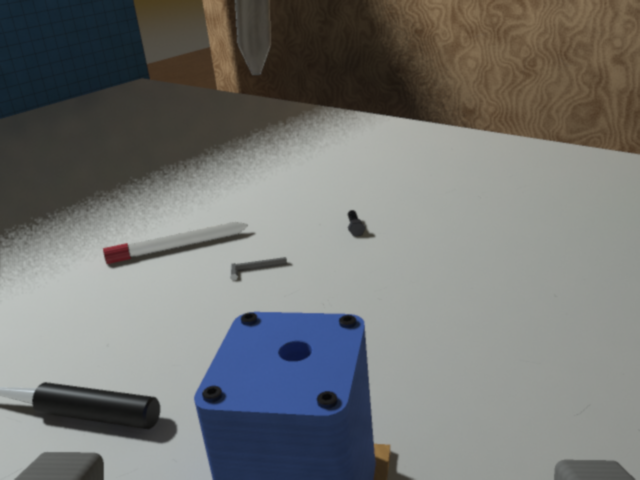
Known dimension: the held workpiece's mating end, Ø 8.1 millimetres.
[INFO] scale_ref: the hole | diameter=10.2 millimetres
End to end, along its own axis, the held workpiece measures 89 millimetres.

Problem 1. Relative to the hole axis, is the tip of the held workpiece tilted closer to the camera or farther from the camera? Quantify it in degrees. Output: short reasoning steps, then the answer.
If it were straight, the held workpiece would be seen about 78° from end-on
It's seen about 78° from end-on
Its top leans 78 - 78 = 0°
Answer: 0°
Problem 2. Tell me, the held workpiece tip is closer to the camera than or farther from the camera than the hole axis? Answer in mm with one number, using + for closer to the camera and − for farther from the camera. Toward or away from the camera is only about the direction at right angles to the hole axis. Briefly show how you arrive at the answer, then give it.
Tip at x=256, y=74, hole at x=295, y=350
Gap along the axis ≈ 84.1 mm
Pushed straight in, it lands at x=294, y=349
Its miss has a component of 1.4 px farther from the camera
Scale that way ≈ 1.94 px/mm
Offset = 1.4 / 1.94 = 0.7 mm
Answer: -0.7
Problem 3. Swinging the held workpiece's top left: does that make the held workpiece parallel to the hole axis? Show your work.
Tip at x=256, y=74
10 mm back along its center line: x=253, y=32
If it were straight, that would be at x=250, y=32
The difference has a component of 3.6 px right
At about 4.15 px/mm, that's 3.6 / 4.15 = 0.9 mm
Its top leans asin(0.9 / 10) = 5° that way, so its tip points left
Answer: yes
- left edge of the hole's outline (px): x=279, y=353
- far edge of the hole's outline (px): x=294, y=341
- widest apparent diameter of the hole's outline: 33 px
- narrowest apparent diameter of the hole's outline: 20 px
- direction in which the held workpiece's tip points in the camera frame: [0.01, 0.90, 0.44]
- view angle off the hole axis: 54°
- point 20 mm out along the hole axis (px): x=288, y=294
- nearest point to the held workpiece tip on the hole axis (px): x=257, y=74
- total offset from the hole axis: 0.8 mm
